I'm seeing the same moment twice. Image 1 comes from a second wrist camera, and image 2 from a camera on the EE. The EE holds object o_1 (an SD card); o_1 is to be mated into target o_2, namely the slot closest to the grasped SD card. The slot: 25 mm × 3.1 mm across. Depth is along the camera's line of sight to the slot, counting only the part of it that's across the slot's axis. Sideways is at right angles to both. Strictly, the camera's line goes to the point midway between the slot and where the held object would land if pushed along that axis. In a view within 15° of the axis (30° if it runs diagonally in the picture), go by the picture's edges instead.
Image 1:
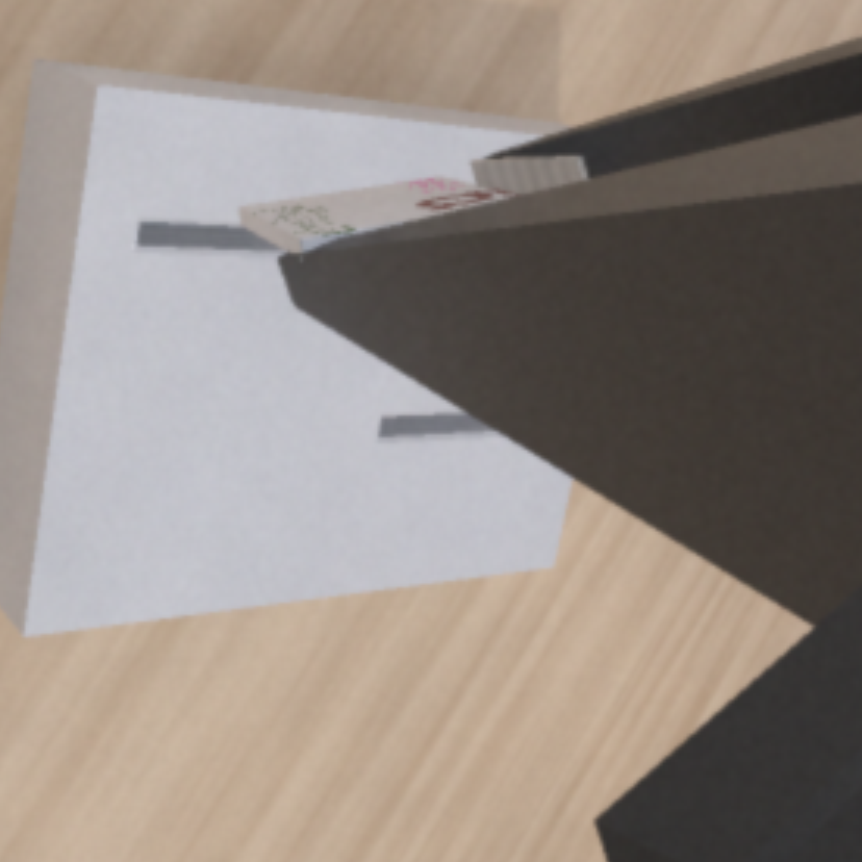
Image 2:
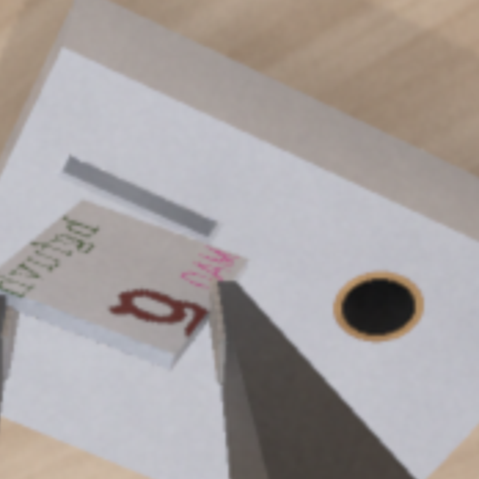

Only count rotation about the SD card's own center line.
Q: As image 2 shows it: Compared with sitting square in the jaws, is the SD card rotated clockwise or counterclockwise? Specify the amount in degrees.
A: 12° clockwise
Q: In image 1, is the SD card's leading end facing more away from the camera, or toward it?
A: Away
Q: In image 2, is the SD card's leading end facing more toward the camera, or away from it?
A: Away
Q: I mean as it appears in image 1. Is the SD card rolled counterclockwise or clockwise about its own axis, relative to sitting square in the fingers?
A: Clockwise
